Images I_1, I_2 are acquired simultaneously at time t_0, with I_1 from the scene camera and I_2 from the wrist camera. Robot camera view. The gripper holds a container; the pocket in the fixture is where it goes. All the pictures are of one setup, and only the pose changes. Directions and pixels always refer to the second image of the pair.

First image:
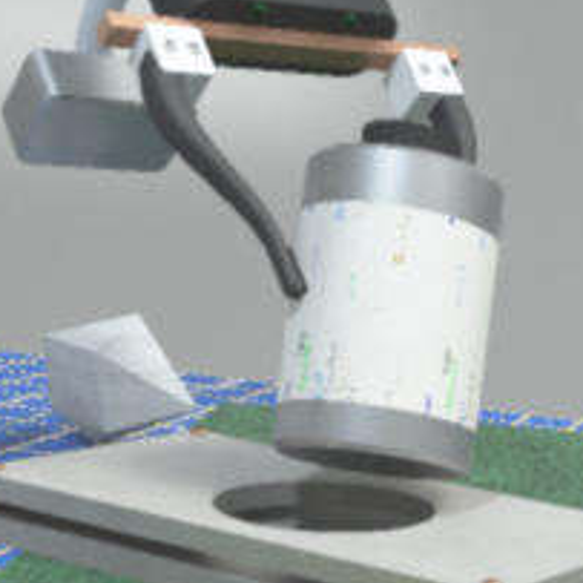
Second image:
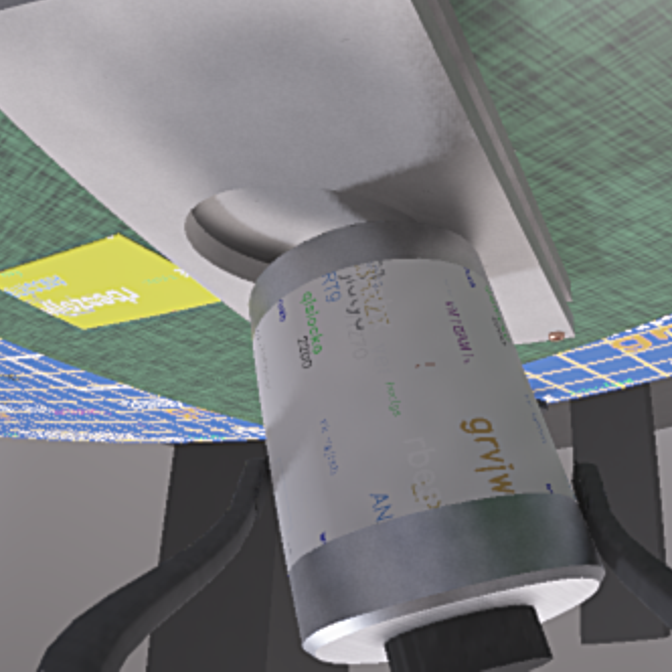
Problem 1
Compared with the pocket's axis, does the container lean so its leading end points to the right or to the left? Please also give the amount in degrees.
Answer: 13° left
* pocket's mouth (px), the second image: (309, 248)
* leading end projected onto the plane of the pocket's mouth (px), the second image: (368, 251)

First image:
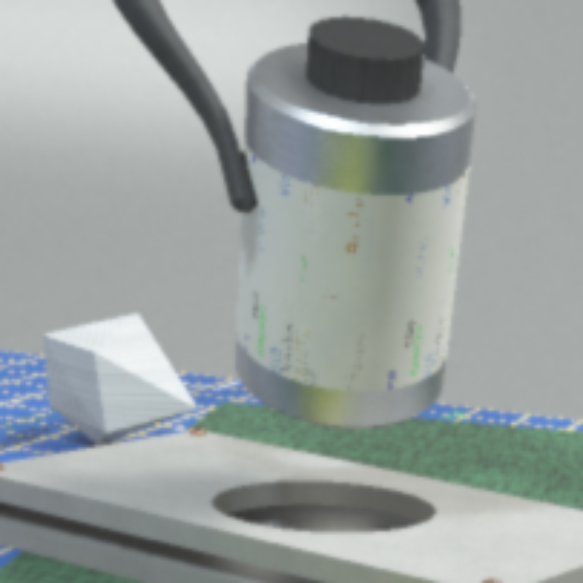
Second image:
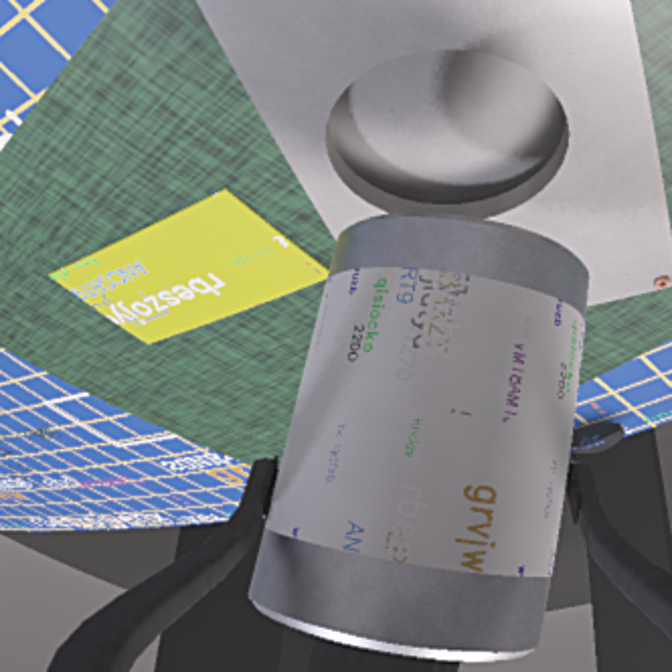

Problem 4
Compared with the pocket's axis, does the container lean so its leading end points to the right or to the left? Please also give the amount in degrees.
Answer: 10° right
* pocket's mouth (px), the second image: (447, 145)
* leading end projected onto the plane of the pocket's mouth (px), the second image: (460, 148)

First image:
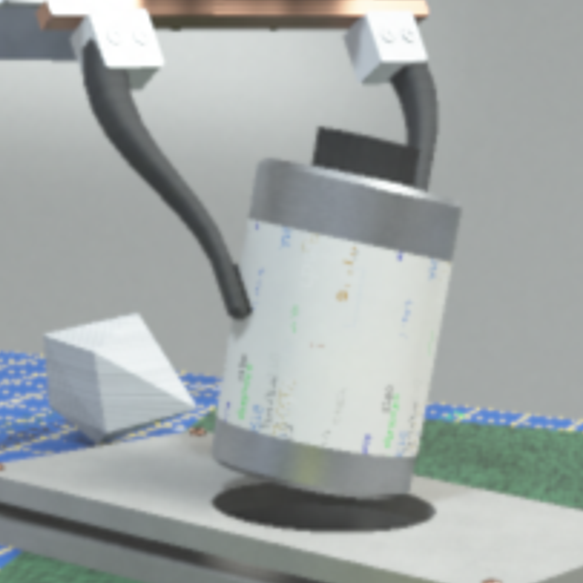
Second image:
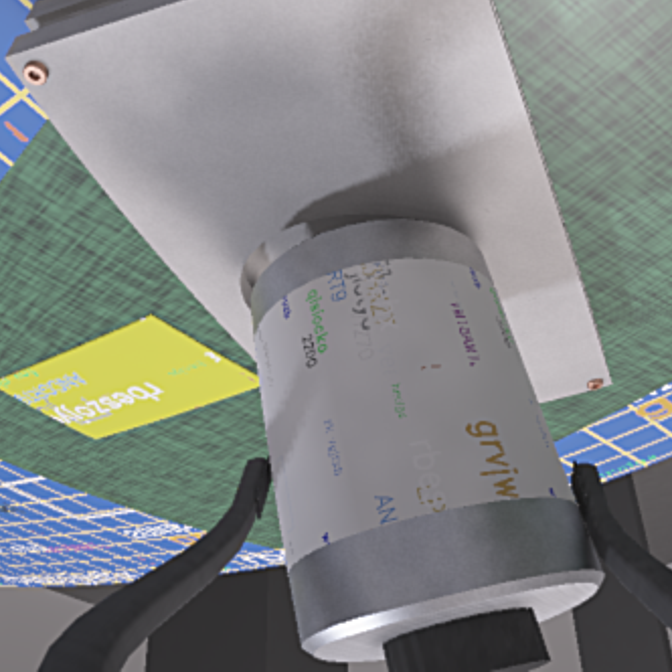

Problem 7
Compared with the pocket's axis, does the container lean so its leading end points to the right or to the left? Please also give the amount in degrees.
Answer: 9° left
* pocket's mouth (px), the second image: (364, 292)
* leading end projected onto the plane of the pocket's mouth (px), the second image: (368, 269)

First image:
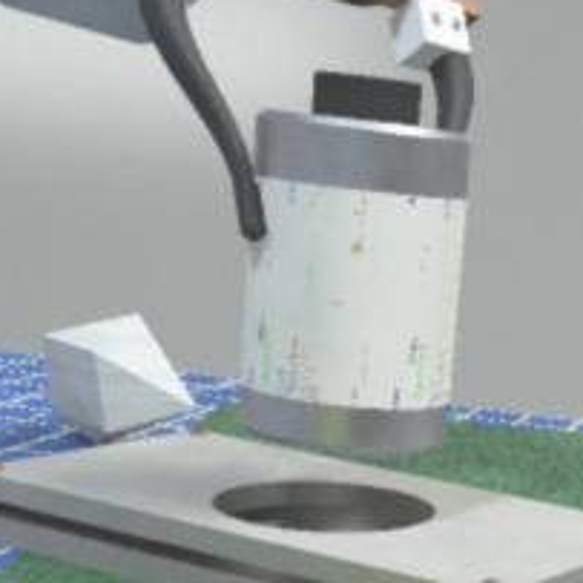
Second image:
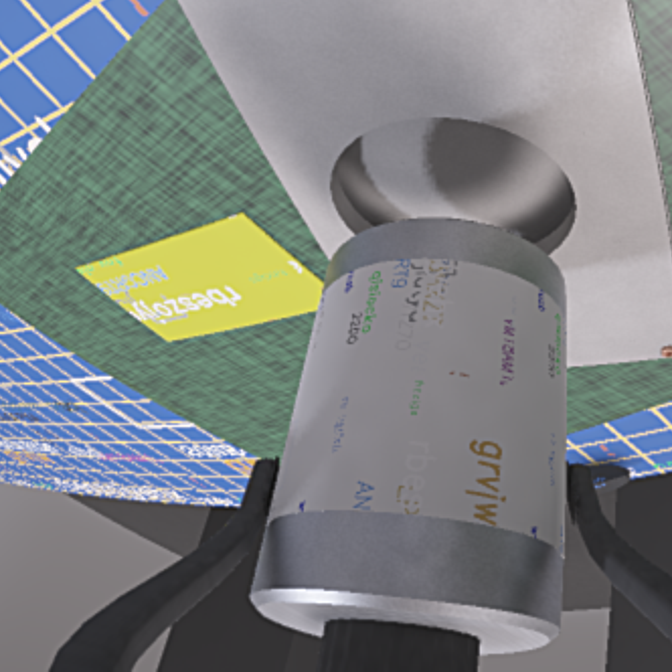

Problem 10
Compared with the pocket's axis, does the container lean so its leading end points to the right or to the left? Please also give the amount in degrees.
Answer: 3° left
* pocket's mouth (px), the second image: (451, 206)
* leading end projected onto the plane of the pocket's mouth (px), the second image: (457, 219)

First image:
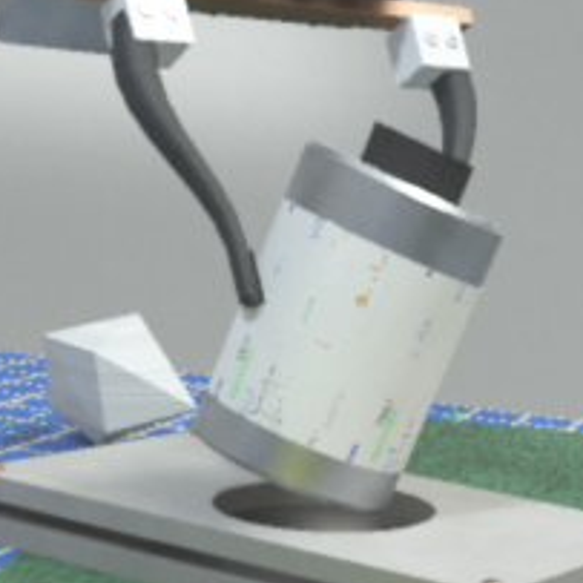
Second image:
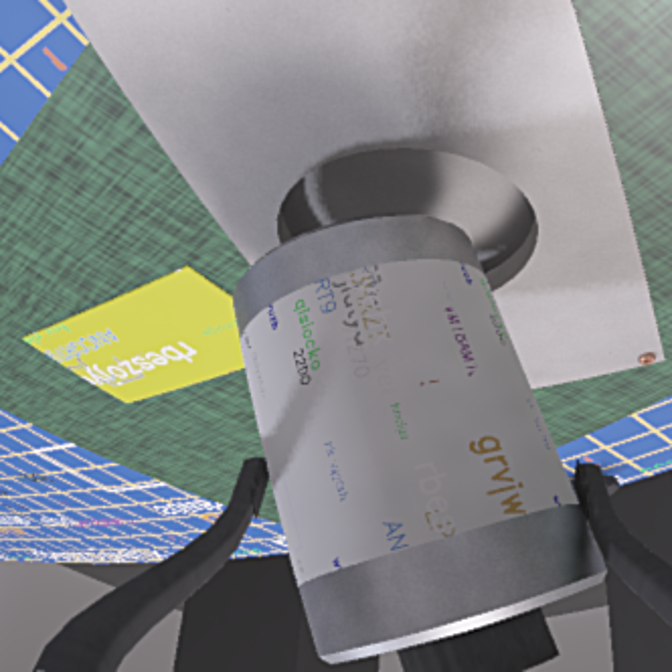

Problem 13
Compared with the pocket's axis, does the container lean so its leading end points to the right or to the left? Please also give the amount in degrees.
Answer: 19° left
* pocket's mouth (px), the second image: (407, 239)
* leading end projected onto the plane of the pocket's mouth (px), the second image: (356, 239)

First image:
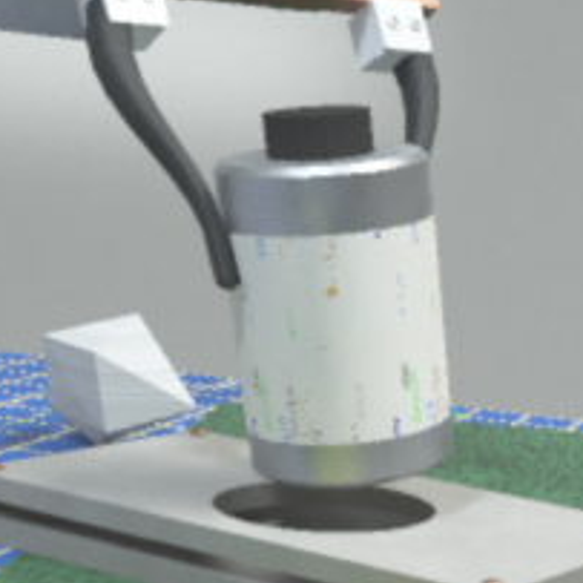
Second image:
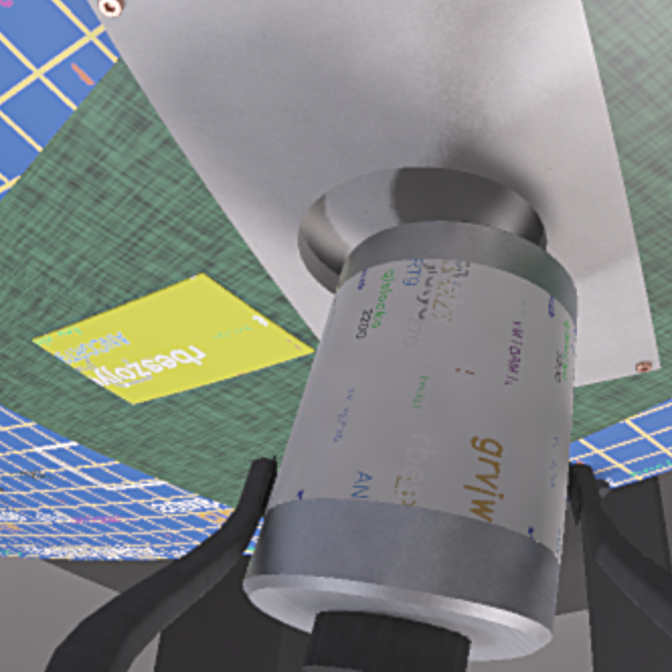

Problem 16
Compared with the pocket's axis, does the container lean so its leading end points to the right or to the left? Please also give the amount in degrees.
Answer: 9° right
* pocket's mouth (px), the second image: (422, 251)
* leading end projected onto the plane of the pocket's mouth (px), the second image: (458, 252)
